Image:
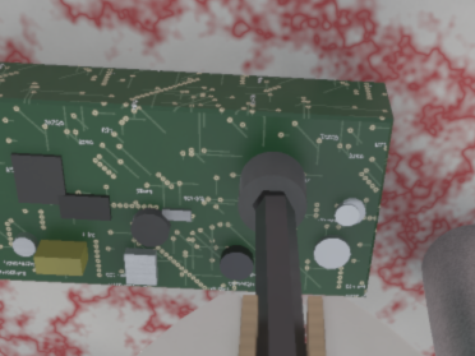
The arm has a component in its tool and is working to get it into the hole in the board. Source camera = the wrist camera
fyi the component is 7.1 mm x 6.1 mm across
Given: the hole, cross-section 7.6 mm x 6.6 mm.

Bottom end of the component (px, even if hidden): [275, 209]
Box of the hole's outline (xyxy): [253, 190, 291, 222]
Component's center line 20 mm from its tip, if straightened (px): [273, 274]
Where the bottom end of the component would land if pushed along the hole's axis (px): [275, 190]
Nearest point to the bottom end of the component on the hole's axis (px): [271, 225]
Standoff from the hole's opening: 6.9 mm
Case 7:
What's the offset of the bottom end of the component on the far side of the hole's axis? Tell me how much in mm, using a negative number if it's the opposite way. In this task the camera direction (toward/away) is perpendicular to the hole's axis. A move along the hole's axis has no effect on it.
-3.2
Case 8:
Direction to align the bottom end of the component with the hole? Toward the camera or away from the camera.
Away
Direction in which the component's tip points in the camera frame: [-0.02, -0.62, 0.79]
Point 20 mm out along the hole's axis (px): [270, 266]
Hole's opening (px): [272, 206]
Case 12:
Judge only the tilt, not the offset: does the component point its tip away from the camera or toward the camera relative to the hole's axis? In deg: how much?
1° away
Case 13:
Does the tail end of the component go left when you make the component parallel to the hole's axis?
Yes
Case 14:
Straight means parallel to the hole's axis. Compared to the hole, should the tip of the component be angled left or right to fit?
Right.
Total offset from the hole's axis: 3.3 mm
